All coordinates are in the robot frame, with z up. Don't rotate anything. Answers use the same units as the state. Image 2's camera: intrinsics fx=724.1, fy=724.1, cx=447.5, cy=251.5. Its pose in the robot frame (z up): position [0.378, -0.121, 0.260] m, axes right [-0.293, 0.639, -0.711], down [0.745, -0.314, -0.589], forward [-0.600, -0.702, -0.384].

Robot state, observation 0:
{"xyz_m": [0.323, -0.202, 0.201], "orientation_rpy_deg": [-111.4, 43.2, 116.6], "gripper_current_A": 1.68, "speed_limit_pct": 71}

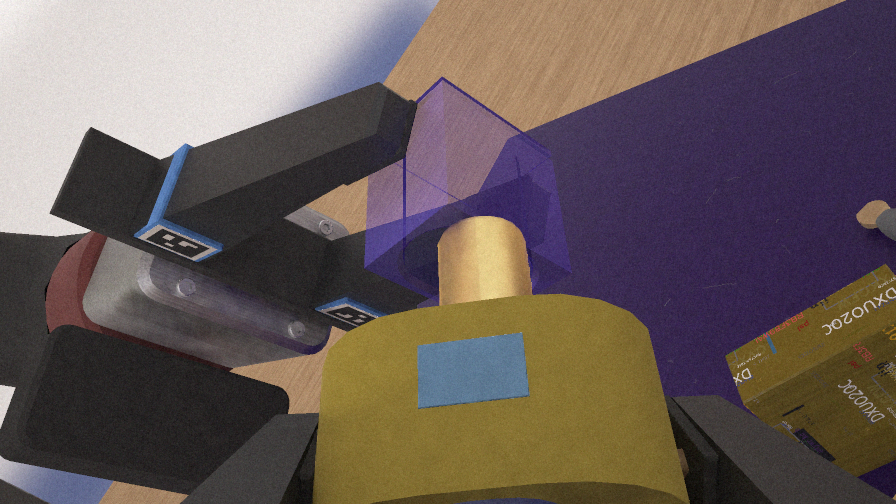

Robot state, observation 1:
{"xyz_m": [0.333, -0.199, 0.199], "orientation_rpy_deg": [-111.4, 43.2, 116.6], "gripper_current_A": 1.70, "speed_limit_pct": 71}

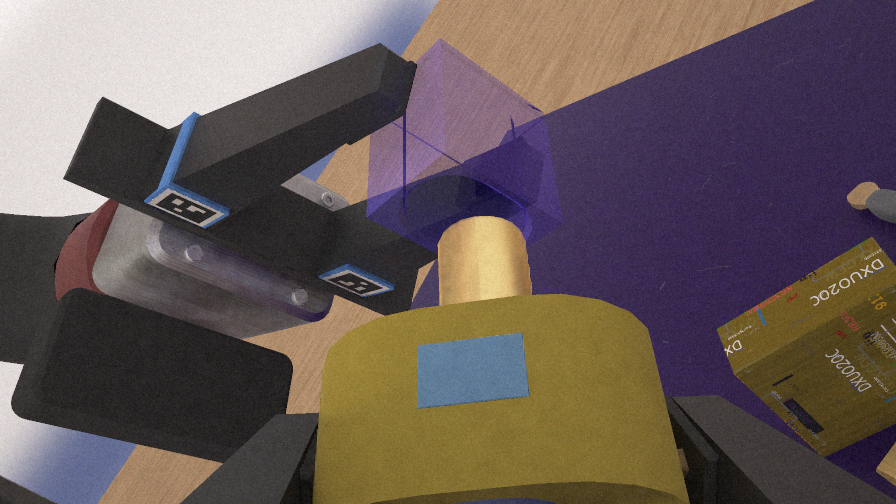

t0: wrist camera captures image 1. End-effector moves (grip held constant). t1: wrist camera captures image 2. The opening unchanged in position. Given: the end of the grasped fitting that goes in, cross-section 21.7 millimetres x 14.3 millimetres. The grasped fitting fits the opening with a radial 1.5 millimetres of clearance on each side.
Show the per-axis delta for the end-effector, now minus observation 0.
[0.010, 0.003, -0.002]
